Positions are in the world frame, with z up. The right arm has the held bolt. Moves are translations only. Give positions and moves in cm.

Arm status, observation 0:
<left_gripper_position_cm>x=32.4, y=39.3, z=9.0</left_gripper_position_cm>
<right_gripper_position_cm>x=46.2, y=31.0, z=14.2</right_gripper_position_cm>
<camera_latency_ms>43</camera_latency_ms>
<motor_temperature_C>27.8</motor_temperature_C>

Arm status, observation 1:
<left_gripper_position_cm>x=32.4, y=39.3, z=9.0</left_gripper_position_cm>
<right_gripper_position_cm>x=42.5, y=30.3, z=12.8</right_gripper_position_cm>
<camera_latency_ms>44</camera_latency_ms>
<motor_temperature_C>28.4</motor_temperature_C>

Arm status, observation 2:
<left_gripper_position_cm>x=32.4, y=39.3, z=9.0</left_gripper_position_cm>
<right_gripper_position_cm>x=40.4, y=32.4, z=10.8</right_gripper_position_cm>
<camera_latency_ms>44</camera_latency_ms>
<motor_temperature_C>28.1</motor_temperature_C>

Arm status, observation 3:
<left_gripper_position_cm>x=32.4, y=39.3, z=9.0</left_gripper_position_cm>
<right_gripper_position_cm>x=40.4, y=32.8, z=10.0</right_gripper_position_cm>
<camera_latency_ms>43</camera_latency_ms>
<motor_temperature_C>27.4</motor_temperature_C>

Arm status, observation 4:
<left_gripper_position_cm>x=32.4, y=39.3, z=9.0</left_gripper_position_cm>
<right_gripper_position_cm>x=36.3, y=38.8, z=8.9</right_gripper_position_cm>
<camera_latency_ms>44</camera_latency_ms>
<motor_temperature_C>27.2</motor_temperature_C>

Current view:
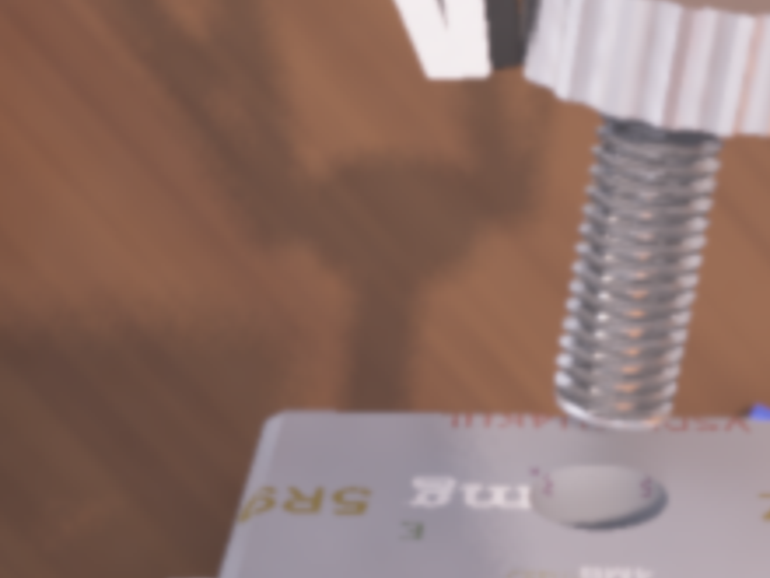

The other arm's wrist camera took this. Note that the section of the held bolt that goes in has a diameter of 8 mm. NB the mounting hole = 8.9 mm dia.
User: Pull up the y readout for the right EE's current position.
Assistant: 38.8 cm

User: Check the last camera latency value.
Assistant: 44 ms
